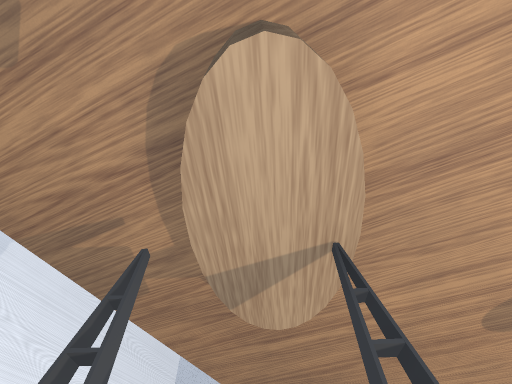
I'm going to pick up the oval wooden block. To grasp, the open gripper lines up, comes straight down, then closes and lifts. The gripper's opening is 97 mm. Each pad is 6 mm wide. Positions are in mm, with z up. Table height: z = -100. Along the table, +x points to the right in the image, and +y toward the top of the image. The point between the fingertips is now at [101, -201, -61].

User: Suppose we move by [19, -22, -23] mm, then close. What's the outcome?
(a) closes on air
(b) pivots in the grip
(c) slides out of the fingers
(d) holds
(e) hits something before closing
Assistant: d

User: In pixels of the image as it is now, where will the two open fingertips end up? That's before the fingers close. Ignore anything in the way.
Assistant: [197, 246] and [347, 241]

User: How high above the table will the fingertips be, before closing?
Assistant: 15 mm

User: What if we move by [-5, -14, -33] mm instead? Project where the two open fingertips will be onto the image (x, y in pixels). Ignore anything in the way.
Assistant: [160, 228] and [308, 223]

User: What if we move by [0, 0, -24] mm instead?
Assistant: [161, 220] and [322, 215]

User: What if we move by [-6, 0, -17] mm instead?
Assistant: [147, 229] and [314, 224]
